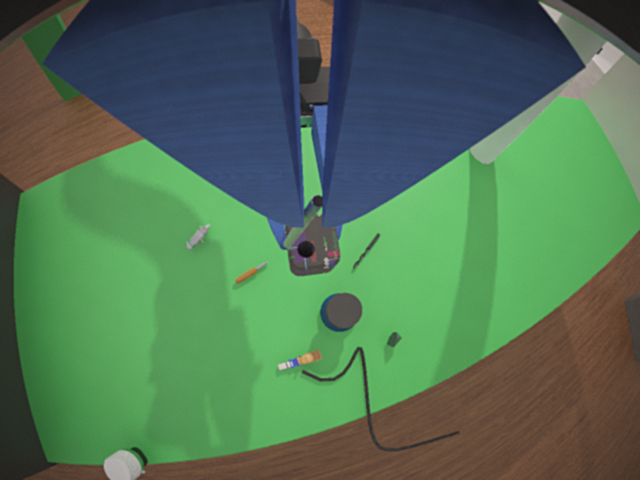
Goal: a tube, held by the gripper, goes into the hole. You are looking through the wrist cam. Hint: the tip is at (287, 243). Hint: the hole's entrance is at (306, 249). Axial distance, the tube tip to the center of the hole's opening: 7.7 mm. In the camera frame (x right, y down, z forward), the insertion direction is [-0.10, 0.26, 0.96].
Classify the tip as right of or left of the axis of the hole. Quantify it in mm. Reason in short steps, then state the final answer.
Tip at (287, 243), hole at (306, 249)
Gap along the axis ≈ 7.7 mm
Pushed straight in, it lands at (288, 246)
Its miss has a component of 18.1 px left
Scale that way ≈ 1.46 px/mm
Offset = 18.1 / 1.46 = 12.4 mm
Final answer: left, 12.4 mm

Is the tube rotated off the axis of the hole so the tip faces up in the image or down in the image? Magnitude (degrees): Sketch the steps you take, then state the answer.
Tip at (287, 243)
50 mm back along its center line: (306, 217)
If it were straight, that would be at (287, 219)
The difference has a component of 2.9 px up in the image
At about 1.91 px/mm, that's 2.9 / 1.91 = 1.5 mm
Its back end leans asin(1.5 / 50) = 2° that way, so its tip points down in the image
Final answer: down, 2 degrees

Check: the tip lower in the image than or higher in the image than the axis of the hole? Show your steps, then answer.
Tip at (287, 243), hole at (306, 249)
Gap along the axis ≈ 7.7 mm
Pushed straight in, it lands at (288, 246)
Its miss has a component of 2.2 px up in the image
Scale that way ≈ 1.43 px/mm
Offset = 2.2 / 1.43 = 1.5 mm
Final answer: higher
